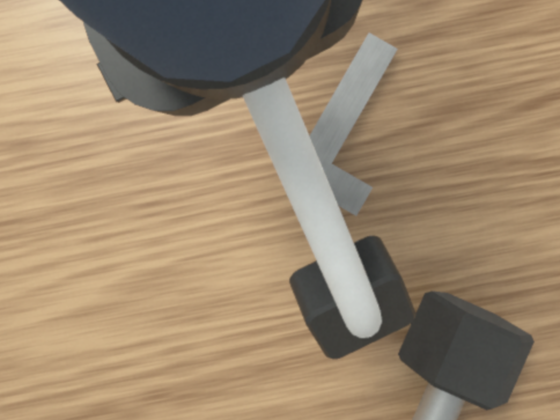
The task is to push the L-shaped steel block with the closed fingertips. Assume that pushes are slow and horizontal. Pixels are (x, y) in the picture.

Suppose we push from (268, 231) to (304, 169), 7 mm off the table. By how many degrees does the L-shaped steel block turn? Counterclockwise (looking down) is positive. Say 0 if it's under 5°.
0
